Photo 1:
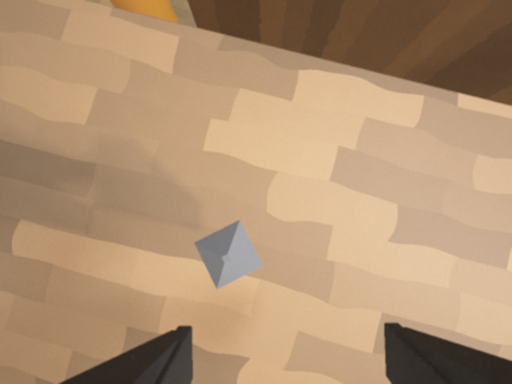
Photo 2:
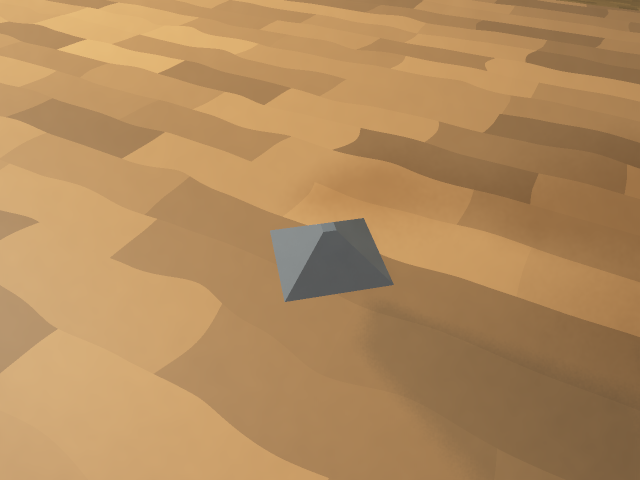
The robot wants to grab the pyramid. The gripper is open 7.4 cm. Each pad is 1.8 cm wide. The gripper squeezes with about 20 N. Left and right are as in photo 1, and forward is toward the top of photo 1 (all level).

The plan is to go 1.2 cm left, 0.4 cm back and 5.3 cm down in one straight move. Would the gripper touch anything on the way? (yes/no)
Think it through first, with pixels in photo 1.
Path of the gripper's tip: (288, 350) to (257, 304)
Height above the table: 10.1 cm to 4.8 cm
Nothing is in the way.
Answer: no
